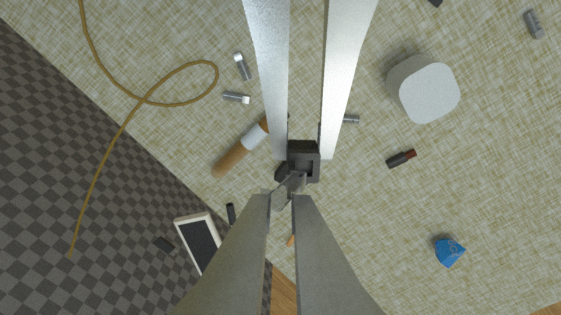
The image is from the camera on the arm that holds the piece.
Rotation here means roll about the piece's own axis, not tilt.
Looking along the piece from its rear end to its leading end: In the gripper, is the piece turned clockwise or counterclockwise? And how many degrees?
Clockwise, 1°
